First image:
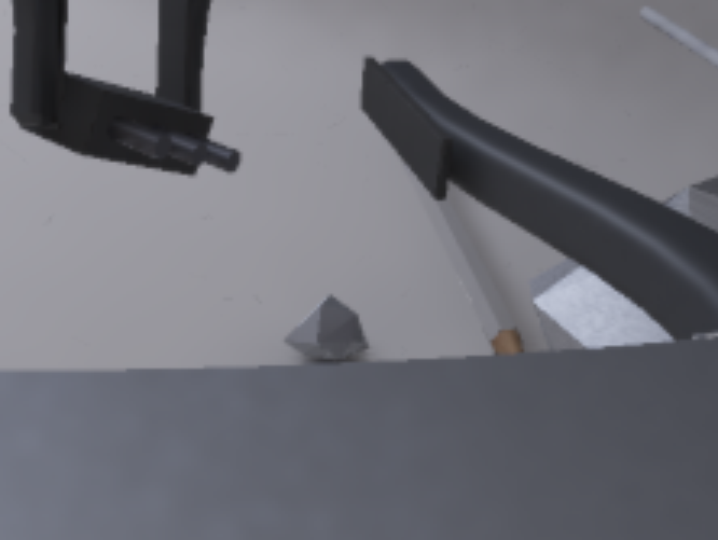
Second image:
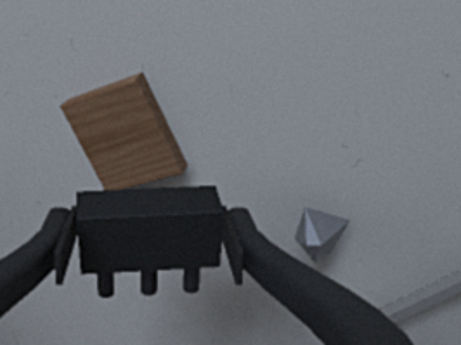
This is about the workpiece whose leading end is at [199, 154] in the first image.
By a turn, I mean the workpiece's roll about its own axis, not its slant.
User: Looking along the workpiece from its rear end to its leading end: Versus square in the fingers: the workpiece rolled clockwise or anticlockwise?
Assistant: anticlockwise
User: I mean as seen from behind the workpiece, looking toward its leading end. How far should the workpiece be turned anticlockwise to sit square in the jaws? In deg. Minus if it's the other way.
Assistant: -5
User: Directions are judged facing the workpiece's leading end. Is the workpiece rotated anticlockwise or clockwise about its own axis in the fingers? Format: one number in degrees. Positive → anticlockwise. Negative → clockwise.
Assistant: -5
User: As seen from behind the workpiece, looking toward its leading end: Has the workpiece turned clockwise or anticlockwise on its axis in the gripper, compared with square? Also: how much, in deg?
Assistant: anticlockwise, 5°
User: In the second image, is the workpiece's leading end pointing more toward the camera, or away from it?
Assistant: away
